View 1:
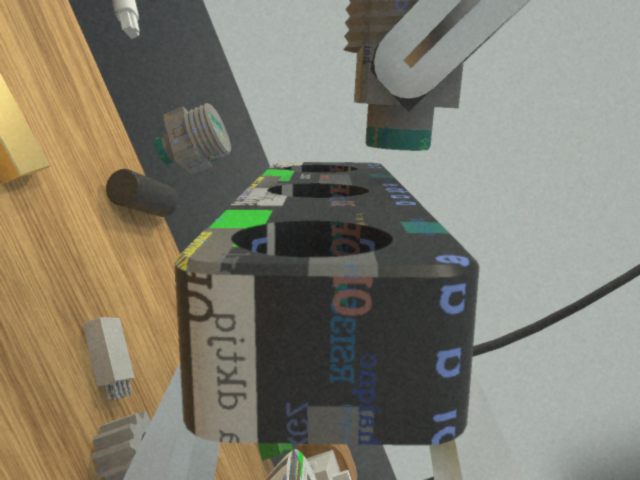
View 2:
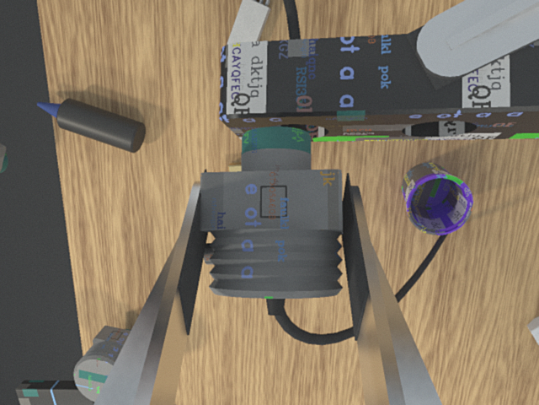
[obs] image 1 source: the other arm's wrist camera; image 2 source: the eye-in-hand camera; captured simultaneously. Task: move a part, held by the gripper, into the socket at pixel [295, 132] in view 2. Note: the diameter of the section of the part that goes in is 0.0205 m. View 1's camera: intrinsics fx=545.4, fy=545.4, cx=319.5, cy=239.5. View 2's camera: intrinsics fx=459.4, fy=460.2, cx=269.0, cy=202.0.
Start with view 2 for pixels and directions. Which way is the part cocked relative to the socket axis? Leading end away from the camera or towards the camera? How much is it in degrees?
2.6° away
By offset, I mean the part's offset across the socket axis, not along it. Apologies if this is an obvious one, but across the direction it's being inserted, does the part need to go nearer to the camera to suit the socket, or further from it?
further
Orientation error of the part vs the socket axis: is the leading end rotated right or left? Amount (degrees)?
0.9° left
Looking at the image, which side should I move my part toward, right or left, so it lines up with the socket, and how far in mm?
Right, 5.9 mm
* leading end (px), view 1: [397, 147]
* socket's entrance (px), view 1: [320, 168]
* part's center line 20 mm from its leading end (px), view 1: [402, 81]
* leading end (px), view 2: [276, 135]
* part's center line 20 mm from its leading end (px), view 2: [276, 203]
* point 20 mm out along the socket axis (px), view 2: [294, 189]
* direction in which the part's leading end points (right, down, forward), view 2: [0.01, -0.99, 0.12]
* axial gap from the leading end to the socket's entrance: 0.65 cm
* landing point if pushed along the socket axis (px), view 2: [276, 114]
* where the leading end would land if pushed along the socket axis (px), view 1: [396, 168]
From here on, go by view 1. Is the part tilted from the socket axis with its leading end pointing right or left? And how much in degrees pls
2.5° left
